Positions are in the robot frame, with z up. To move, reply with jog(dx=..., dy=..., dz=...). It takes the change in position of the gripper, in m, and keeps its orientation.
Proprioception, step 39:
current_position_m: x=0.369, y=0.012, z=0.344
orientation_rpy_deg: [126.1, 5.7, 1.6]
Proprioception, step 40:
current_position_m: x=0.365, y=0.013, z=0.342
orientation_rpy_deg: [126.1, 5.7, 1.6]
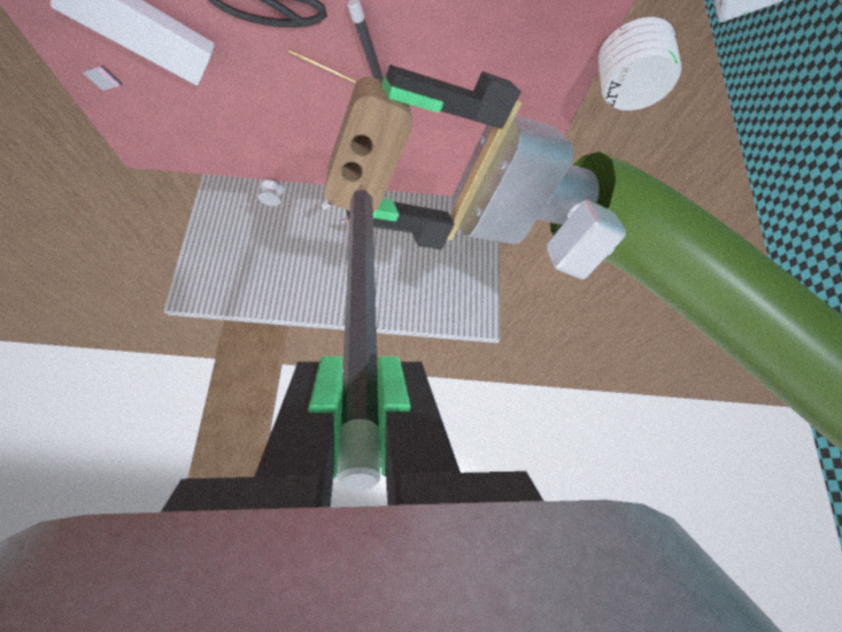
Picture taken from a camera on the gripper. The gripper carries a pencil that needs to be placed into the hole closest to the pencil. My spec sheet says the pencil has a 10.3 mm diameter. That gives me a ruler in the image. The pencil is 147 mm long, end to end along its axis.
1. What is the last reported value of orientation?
[126.1, 5.7, 1.6]
